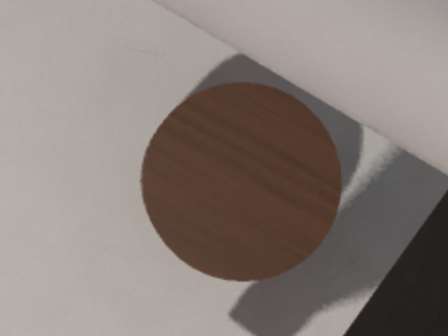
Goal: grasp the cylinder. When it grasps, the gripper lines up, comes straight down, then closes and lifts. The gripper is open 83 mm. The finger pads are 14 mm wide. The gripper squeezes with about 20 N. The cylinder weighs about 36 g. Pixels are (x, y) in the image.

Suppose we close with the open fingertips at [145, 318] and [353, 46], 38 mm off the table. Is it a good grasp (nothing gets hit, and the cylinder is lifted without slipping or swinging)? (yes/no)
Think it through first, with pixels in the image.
Way in: clear.
Between the pads: nothing. They close 6 mm short of it.
Answer: no
